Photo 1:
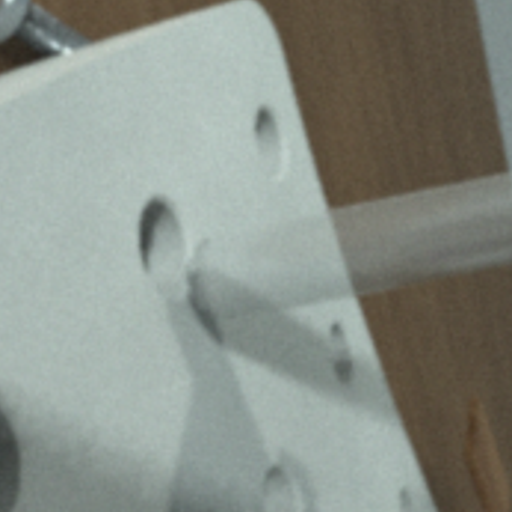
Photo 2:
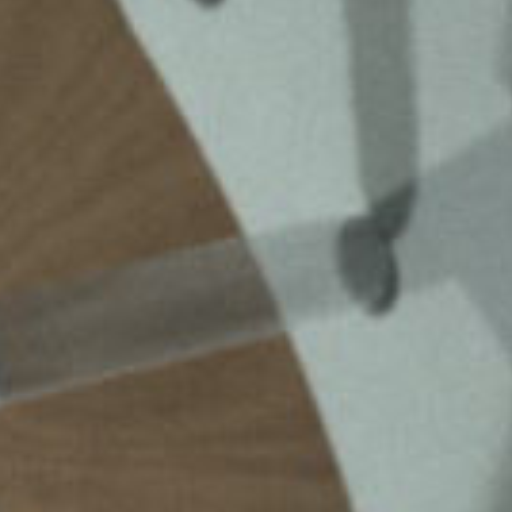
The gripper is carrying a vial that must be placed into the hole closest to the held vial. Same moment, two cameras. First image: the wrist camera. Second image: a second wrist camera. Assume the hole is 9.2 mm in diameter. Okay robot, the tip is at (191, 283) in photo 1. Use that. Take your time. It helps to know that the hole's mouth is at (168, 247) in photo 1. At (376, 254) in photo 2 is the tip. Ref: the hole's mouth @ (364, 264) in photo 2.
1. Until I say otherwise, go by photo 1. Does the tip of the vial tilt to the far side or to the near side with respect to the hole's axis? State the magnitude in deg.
7 degrees to the near side

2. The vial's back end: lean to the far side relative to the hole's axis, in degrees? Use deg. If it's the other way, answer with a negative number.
7

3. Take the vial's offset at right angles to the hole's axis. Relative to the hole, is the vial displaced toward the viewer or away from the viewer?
Away from the viewer

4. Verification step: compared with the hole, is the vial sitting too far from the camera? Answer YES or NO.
YES
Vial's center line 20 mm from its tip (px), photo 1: (385, 244)
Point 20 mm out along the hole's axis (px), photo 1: (356, 211)
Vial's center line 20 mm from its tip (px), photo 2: (203, 299)
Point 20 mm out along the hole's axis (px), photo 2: (205, 337)
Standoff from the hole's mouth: 1 mm
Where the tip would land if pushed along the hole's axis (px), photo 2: (385, 251)
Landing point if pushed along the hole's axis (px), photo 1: (182, 285)
